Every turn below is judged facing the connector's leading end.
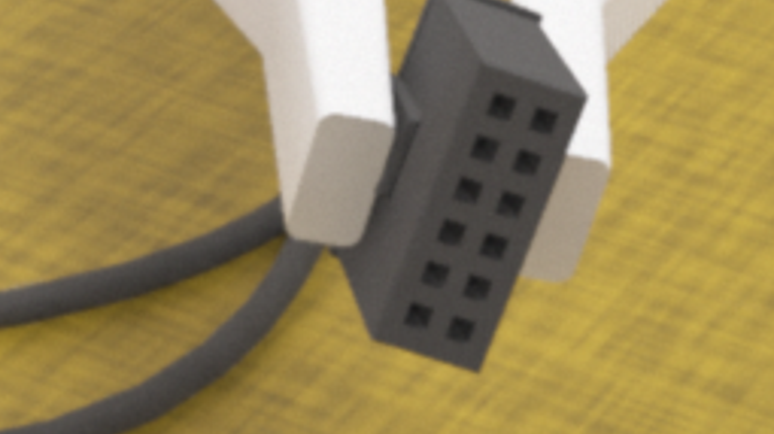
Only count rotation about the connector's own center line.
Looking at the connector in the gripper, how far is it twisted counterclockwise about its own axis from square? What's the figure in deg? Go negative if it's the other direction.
-8.5

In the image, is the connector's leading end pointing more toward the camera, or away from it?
Toward

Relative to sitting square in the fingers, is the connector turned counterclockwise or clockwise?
Clockwise
